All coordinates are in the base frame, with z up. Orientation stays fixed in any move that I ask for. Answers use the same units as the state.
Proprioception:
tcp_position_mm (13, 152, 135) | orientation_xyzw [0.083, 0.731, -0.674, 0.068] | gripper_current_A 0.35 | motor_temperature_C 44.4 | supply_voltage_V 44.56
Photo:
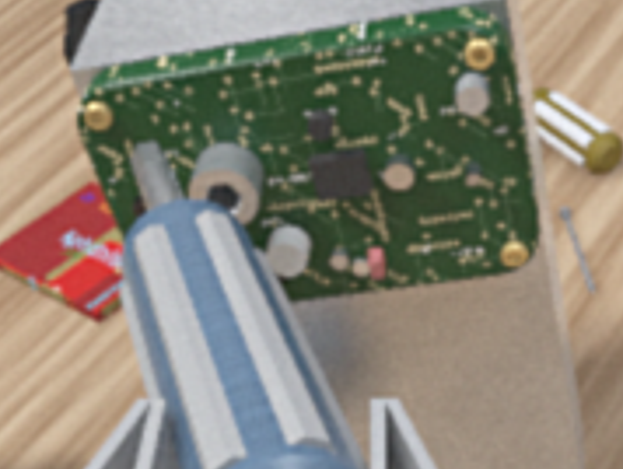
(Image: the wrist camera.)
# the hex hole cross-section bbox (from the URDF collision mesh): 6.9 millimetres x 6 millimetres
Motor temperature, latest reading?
44.4 C
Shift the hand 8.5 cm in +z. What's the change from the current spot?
(0, 0, 85)
